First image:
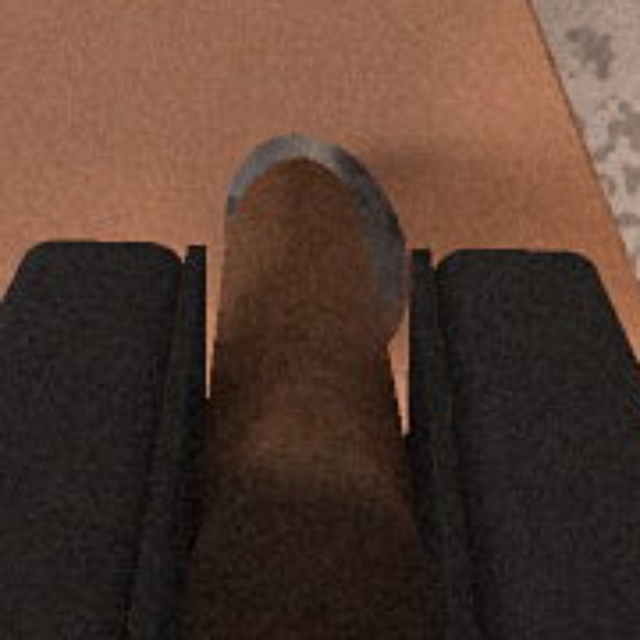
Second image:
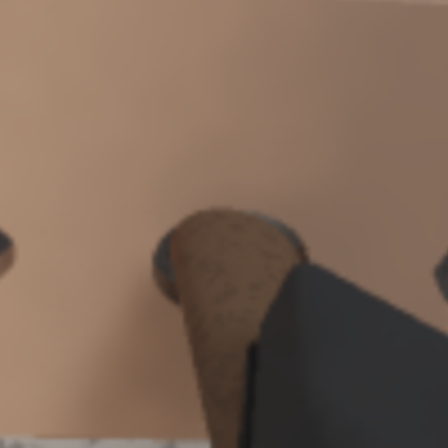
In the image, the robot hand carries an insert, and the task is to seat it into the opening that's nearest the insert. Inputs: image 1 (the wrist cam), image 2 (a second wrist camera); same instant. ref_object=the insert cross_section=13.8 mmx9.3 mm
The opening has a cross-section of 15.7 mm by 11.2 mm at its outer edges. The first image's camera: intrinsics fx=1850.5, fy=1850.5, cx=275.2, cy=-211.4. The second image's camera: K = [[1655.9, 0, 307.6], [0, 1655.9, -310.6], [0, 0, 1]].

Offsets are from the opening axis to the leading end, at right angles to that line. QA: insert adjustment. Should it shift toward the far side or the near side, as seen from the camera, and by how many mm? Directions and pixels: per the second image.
Far side, 1.3 mm
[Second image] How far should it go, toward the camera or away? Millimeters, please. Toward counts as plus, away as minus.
-1.3 mm
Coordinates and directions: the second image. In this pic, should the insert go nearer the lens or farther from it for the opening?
Farther
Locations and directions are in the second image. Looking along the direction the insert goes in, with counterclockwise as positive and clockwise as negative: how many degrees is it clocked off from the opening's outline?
-22°
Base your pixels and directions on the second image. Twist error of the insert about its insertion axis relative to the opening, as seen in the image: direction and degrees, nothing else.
clockwise 22°
